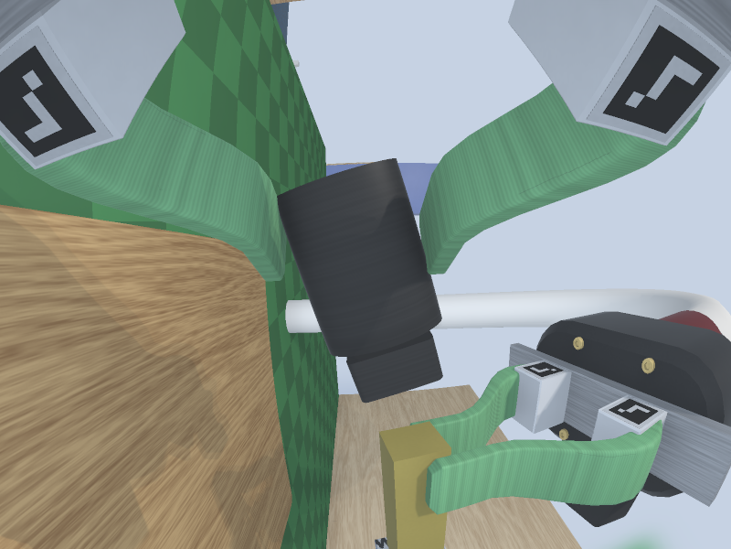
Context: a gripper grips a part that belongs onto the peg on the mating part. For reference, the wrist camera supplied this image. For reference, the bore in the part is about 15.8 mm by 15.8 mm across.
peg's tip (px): [413, 440]
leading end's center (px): [397, 372]
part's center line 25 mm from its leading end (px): [369, 285]
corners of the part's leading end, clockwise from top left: [359, 365], [426, 344], [444, 379], [362, 404]
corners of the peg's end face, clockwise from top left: [378, 431], [429, 421], [451, 447], [393, 461]
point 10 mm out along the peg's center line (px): [412, 406]
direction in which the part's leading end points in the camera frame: [0.30, 0.93, 0.21]
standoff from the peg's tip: 16 mm
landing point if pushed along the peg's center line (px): [400, 422]
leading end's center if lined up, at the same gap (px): [411, 385]
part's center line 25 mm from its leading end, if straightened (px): [392, 278]

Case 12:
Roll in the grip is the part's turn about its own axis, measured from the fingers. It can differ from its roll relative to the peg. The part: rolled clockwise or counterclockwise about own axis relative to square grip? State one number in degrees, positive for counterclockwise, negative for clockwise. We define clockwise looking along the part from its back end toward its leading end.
0

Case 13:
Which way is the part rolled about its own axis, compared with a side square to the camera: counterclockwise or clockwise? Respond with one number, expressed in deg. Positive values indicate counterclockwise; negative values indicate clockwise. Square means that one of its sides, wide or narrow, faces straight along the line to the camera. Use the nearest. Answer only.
-1

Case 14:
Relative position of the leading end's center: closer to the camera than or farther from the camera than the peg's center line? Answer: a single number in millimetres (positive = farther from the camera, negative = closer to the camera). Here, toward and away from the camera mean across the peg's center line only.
+9

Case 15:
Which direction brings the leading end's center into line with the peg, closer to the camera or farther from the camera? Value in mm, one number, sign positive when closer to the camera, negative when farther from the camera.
+9

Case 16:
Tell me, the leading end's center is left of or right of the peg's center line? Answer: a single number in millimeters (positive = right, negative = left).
-3

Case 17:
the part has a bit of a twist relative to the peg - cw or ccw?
cw

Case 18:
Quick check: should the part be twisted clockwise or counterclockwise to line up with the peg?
counterclockwise

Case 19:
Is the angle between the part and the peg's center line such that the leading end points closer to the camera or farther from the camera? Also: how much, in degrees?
9° farther

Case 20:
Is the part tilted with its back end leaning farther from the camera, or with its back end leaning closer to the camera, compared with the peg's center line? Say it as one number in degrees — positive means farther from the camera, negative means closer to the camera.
-9
